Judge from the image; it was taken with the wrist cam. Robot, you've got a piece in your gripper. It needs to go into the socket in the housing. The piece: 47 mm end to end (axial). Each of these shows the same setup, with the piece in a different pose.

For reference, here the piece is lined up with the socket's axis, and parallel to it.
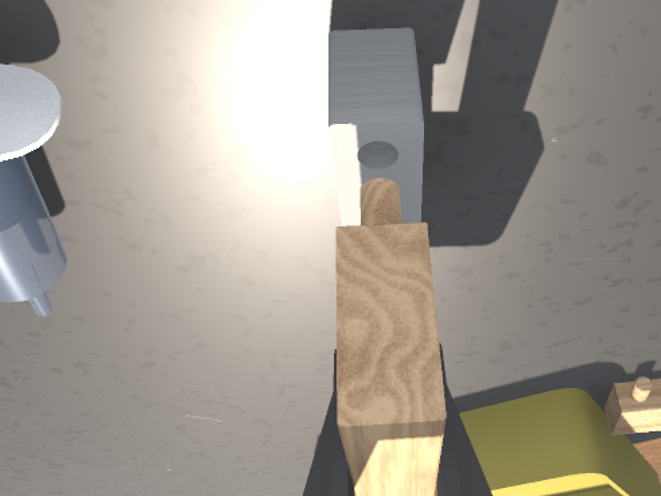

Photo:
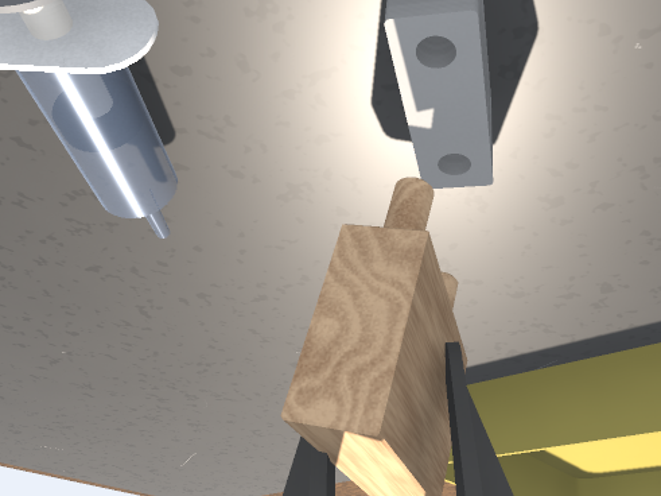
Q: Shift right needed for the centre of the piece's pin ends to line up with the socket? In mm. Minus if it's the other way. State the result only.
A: 2
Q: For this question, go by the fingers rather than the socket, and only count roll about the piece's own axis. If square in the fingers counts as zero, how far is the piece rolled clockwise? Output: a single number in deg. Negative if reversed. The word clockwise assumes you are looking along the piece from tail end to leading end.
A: -12
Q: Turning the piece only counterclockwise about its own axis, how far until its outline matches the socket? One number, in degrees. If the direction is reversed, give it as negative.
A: -2
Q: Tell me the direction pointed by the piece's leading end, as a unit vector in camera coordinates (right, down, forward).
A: [0.22, -0.85, 0.47]
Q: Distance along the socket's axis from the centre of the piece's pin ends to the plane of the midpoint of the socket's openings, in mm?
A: 27 mm

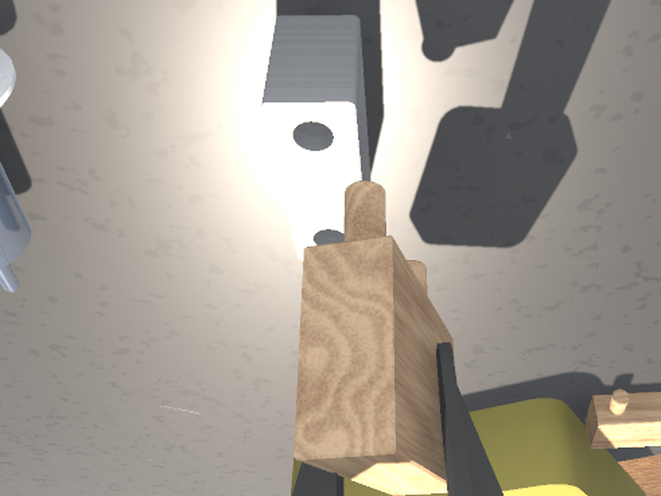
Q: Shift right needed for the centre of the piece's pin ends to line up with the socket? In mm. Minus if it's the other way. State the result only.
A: -14
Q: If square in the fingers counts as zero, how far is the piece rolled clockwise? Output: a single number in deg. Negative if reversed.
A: -15
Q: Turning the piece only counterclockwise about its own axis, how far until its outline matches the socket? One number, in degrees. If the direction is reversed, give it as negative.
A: -14
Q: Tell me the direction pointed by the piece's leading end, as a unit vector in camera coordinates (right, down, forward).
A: [-0.03, -0.90, 0.43]
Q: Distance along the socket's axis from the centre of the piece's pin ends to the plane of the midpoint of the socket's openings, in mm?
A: 13 mm
